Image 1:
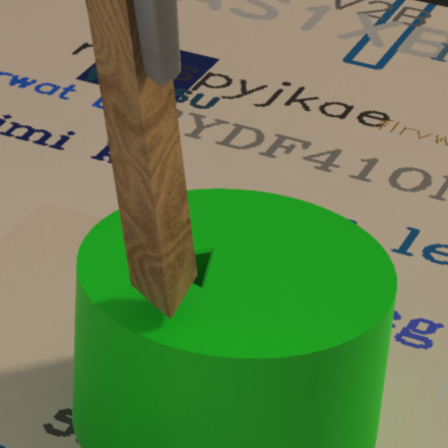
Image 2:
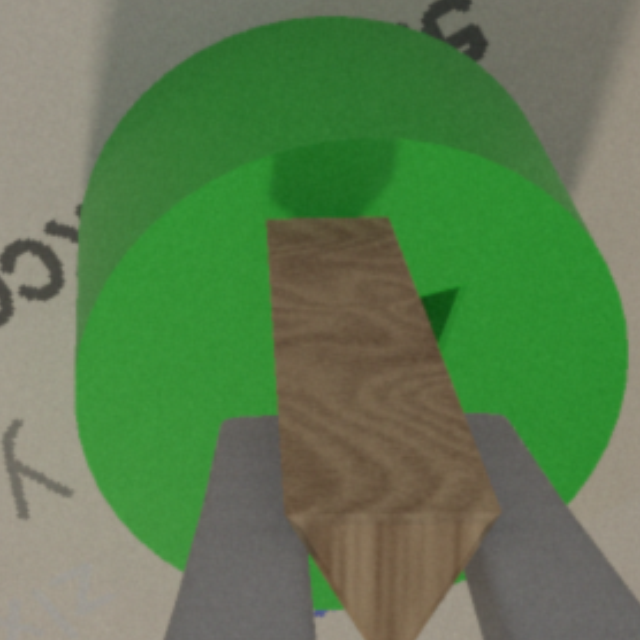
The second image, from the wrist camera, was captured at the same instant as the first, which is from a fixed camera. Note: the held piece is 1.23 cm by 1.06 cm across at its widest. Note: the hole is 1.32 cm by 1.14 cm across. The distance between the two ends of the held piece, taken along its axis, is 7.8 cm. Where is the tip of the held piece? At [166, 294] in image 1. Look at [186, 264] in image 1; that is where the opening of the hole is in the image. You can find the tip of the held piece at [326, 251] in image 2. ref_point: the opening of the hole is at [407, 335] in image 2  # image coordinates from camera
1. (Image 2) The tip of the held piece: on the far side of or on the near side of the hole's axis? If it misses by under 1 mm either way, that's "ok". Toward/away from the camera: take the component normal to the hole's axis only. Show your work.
Image 2: leading end at [326, 251], hole at [407, 335]
Image 1: leading end at [166, 294], hole at [186, 264]
Let g be the gap along the axis, d the offset away from image 2's camera, and s the offset to the right in image 2
s ≈ -5.7 mm
In image 2 it looks -10.6 mm out along the axis: 0.53 g + 0.85 d + 0.03 s = -10.6
In image 1 it looks -5.7 mm out along the axis: 0.85 g + 0.43 d + 0.3 s = -5.7
Solving: g = 2.2 mm, d = -13.6 mm
Final answer: Near side

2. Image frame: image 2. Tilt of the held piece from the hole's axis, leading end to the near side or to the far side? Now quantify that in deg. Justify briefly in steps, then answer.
Leading end at [326, 251]
50 mm back along its center line: [359, 413]
If it were straight, that would be at [401, 551]
The difference has a component of 131.9 px to the near side
At about 10.75 px/mm, that's 131.9 / 10.75 = 12.3 mm
Its tail end leans asin(12.3 / 50) = 14° that way, so its leading end points to the far side
Final answer: Far side, 14°

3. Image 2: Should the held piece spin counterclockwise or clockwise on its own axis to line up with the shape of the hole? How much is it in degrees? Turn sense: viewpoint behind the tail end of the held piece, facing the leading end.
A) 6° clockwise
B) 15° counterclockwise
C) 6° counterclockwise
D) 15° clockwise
B
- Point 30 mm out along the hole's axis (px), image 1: [195, 123]
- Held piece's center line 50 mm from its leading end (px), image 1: [135, 74]
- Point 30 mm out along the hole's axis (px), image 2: [457, 499]
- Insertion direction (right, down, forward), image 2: [-0.05, -0.57, 0.82]
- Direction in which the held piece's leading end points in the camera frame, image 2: [0.02, -0.36, 0.93]
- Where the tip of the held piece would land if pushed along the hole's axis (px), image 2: [324, 241]
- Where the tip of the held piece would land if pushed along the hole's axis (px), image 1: [166, 304]
